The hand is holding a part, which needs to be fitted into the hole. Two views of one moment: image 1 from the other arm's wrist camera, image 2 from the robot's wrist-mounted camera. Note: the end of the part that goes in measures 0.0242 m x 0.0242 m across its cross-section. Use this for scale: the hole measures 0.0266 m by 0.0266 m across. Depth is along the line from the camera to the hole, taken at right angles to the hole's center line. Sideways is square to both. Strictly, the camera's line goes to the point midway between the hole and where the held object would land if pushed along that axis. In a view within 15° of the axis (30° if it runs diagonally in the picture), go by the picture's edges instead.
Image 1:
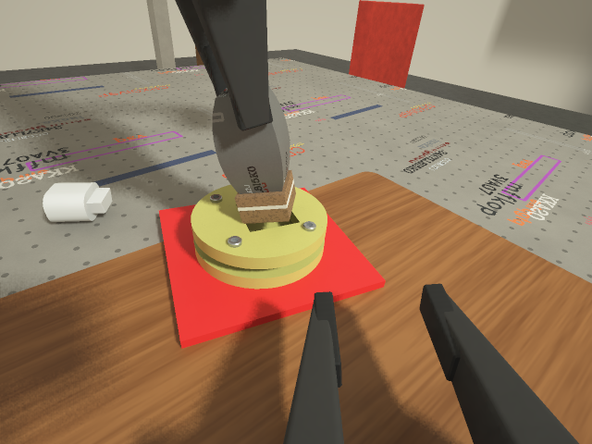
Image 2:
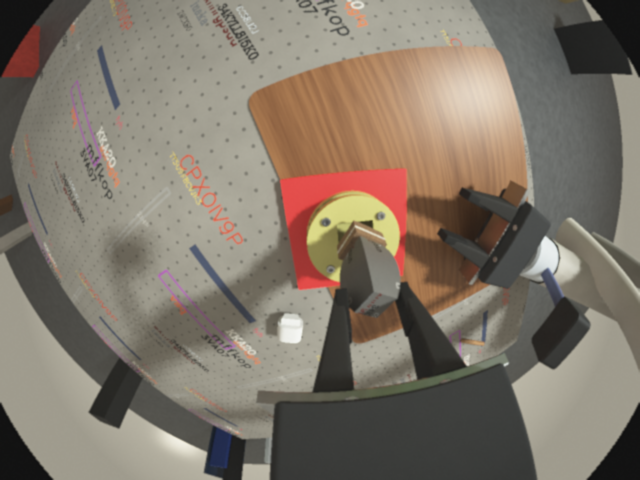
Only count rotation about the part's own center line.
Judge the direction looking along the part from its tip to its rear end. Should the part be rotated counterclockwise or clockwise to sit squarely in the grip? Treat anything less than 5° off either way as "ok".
clockwise
